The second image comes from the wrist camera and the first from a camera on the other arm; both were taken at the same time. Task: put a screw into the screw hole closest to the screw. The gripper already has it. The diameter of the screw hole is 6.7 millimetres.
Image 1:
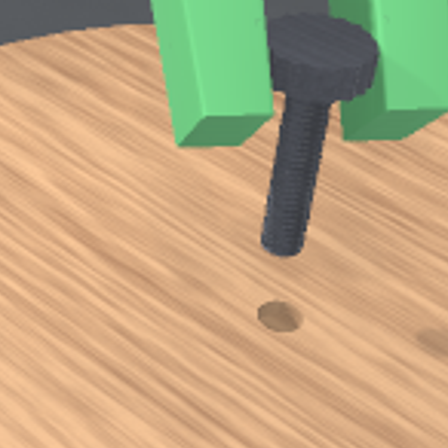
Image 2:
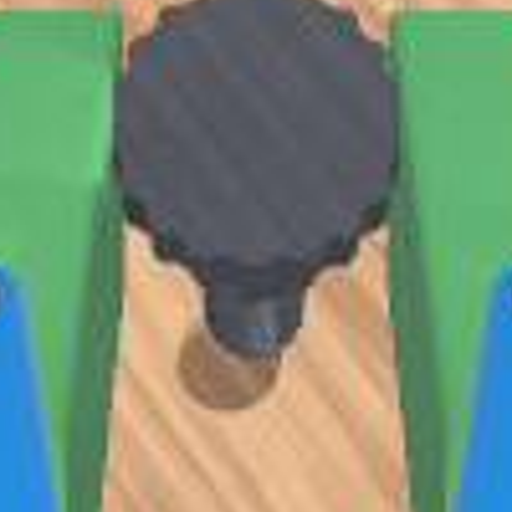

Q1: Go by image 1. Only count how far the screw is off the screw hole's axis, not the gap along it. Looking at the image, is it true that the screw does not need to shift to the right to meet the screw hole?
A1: No

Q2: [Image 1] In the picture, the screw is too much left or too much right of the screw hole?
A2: Too much left

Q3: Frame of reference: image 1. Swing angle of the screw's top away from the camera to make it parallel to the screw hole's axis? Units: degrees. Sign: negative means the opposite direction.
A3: -2
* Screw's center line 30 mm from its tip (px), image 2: (256, 124)
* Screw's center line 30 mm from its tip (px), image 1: (318, 47)

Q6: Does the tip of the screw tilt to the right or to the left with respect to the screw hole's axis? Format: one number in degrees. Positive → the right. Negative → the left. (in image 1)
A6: 1
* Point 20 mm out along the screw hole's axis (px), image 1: (304, 206)

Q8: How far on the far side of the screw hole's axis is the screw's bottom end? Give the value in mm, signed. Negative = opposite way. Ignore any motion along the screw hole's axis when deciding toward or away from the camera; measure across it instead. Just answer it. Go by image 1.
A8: 0.4
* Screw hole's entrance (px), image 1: (280, 316)
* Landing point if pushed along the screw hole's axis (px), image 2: (254, 376)
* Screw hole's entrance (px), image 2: (228, 358)
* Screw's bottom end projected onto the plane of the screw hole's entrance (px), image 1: (267, 312)
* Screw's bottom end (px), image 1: (281, 244)
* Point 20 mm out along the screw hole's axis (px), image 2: (224, 246)
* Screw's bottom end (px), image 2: (253, 310)
